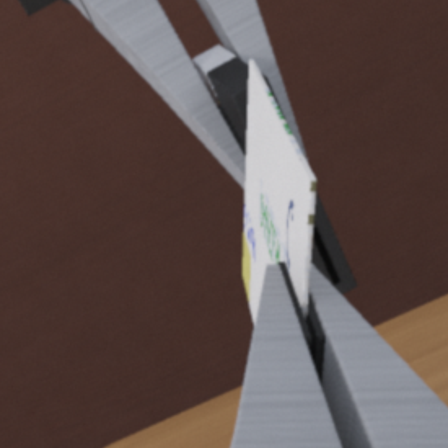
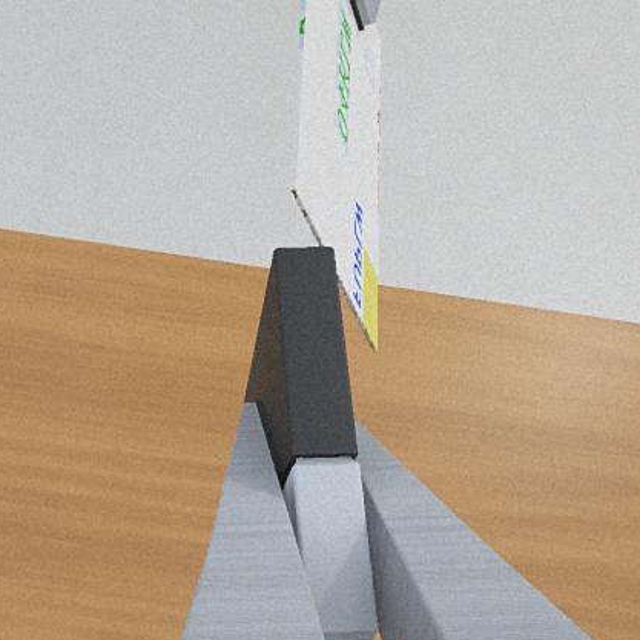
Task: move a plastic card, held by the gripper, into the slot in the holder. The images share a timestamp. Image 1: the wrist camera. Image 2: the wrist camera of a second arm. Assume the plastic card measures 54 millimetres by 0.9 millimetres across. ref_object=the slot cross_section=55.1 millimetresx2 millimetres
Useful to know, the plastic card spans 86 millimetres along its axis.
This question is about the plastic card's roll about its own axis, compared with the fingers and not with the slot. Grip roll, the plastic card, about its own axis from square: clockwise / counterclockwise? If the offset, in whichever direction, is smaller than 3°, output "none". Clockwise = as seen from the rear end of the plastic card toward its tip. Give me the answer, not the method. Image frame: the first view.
none

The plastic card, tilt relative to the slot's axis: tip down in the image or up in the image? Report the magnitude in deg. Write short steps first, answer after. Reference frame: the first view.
Tip at [247, 173]
50 mm back along its center line: [273, 254]
If it were straight, that would be at [302, 239]
The difference has a component of 14.5 px down in the image
At about 4.87 px/mm, that's 14.5 / 4.87 = 3.0 mm
Its rear end leans asin(3.0 / 50) = 3° that way, so its tip points up in the image
Answer: up, 3°

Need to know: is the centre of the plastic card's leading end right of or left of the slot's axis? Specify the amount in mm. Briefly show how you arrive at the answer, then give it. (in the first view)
Tip at [247, 173], slot at [299, 197]
Gap along the axis ≈ 4.0 mm
Pushed straight in, it lands at [244, 169]
Its miss has a component of 56.0 px left
Scale that way ≈ 3.84 px/mm
Offset = 56.0 / 3.84 = 14.6 mm
Answer: left, 14.6 mm

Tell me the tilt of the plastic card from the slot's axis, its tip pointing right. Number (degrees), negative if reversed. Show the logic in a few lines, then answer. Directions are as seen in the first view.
Tip at [247, 173]
50 mm back along its center line: [273, 254]
If it were straight, that would be at [302, 239]
The difference has a component of 27.9 px left
At about 4.96 px/mm, that's 27.9 / 4.96 = 5.6 mm
Its rear end leans asin(5.6 / 50) = 6° that way, so its tip points right
Answer: 6

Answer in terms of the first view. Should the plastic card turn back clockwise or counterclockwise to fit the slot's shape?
counterclockwise

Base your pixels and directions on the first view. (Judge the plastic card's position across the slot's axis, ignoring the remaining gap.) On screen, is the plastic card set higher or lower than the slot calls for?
higher

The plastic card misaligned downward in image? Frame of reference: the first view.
No
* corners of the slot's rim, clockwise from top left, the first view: [252, 103], [259, 99], [340, 281], [334, 284]
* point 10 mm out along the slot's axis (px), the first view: [309, 208]
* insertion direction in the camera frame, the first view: [-0.17, -0.44, 0.88]
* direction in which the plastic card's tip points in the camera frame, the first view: [-0.06, -0.49, 0.87]
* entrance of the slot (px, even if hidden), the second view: [280, 339]
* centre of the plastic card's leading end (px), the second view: [340, 283]
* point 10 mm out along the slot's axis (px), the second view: [276, 295]
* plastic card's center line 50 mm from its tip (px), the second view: [346, 71]
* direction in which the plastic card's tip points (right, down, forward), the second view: [-0.09, 0.93, -0.34]
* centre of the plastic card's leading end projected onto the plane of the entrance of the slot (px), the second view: [342, 302]
